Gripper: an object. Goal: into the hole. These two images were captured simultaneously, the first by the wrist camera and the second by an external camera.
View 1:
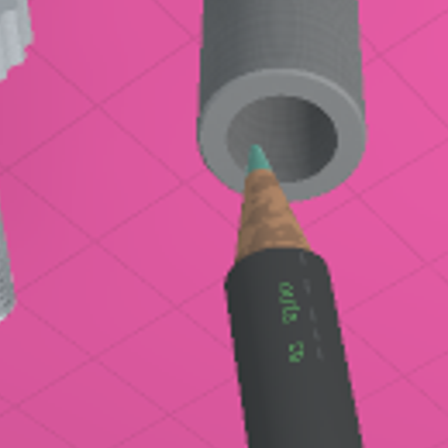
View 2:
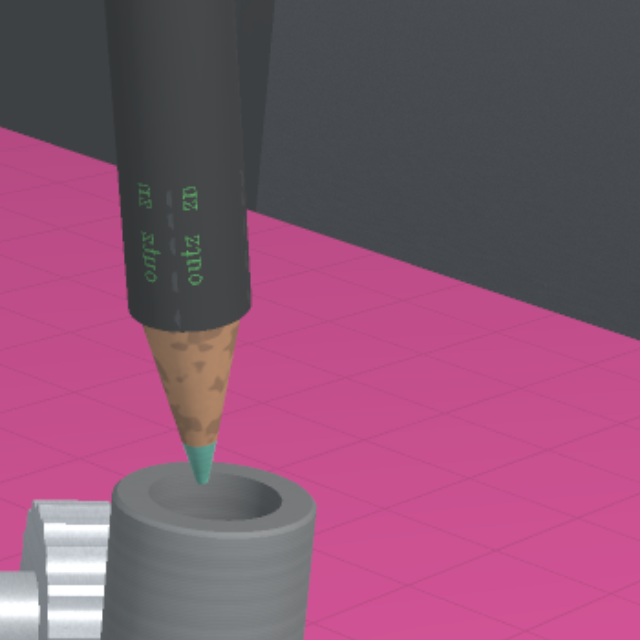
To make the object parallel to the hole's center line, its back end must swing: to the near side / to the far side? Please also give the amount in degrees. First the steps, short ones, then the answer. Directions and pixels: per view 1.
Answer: Leading end at (254, 147)
30 mm back along its center line: (295, 386)
If it were straight, that would be at (252, 356)
The difference has a component of 35.2 px to the far side
At about 7.52 px/mm, that's 35.2 / 7.52 = 4.7 mm
Its back end leans asin(4.7 / 30) = 9° that way, so its leading end points to the near side
Final answer: 9 degrees to the near side

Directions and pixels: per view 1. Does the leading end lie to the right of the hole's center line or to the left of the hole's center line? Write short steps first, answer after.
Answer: Leading end at (254, 147), hole at (282, 140)
Gap along the axis ≈ 0.3 mm
Pushed straight in, it lands at (254, 146)
Its miss has a component of 27.2 px left
Scale that way ≈ 9.71 px/mm
Offset = 27.2 / 9.71 = 2.8 mm
Final answer: Left

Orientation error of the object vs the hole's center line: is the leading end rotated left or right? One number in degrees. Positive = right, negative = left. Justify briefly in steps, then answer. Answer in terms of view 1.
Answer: Leading end at (254, 147)
30 mm back along its center line: (295, 386)
If it were straight, that would be at (252, 356)
The difference has a component of 42.5 px right
At about 10.96 px/mm, that's 42.5 / 10.96 = 3.9 mm
Its back end leans asin(3.9 / 30) = 7° that way, so its leading end points left
Final answer: -7

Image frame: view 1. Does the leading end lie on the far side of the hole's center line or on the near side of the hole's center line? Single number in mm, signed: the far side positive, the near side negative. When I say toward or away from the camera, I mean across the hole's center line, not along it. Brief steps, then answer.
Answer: View 1: leading end at (254, 147), hole at (282, 140)
View 2: leading end at (202, 481), hole at (215, 496)
Let g be the gap along the axis, d the offset away from view 1's camera, and s the offset to the right in view 1
s ≈ -2.8 mm
In view 1 it looks 0.7 mm out along the axis: 0.62 g + 0.78 d + 0.01 s = 0.7
In view 2 it looks 1.2 mm out along the axis: 0.93 g - 0.07 d - 0.36 s = 1.2
Solving: g = 0.3 mm, d = 0.7 mm
Final answer: 0.7

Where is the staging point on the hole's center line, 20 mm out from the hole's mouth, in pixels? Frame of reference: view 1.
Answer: (283, 272)

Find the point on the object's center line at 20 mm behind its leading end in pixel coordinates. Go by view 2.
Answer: (188, 277)

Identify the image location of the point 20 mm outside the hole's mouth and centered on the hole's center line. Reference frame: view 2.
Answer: (234, 278)

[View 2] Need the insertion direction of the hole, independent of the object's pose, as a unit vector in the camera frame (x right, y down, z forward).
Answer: [-0.15, 0.93, 0.32]

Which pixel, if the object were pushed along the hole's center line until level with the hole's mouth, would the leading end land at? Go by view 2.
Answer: (201, 484)

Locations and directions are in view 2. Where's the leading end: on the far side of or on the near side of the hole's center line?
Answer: Far side

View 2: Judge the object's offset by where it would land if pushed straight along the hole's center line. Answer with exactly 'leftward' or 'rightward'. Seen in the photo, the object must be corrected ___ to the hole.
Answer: rightward

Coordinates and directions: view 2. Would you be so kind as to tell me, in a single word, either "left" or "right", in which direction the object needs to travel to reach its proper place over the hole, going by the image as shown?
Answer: right
